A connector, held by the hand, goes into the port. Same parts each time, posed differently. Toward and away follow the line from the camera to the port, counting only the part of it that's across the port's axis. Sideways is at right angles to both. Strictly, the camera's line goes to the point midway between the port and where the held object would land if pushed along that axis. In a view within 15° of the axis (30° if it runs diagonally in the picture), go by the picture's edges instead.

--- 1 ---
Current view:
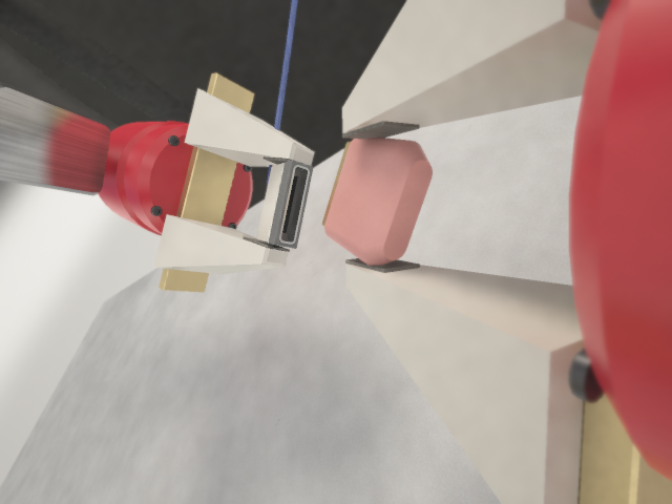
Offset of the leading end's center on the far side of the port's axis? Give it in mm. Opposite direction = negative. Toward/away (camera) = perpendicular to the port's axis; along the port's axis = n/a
5.5
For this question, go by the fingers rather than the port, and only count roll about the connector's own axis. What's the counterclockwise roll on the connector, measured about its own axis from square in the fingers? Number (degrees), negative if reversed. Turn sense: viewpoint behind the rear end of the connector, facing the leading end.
-15.0
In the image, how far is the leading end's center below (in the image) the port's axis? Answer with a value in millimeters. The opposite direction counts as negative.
-5.3
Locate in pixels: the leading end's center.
(339, 185)

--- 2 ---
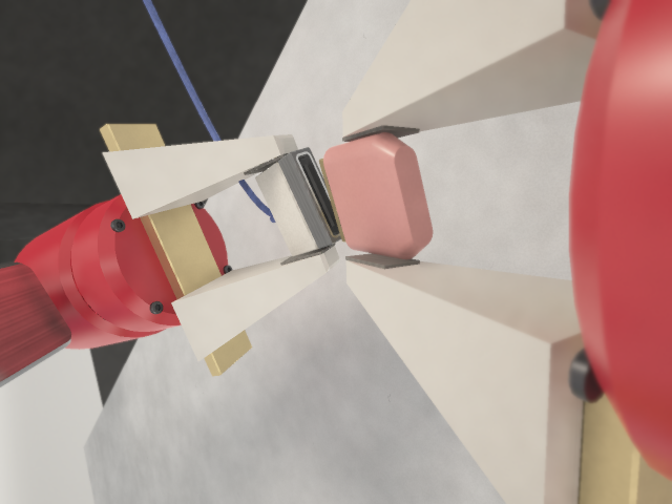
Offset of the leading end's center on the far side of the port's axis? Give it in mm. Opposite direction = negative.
0.7
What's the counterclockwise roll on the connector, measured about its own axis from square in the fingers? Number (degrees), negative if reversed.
16.7
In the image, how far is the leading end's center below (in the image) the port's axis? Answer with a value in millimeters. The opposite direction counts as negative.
3.6
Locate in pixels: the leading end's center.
(336, 200)
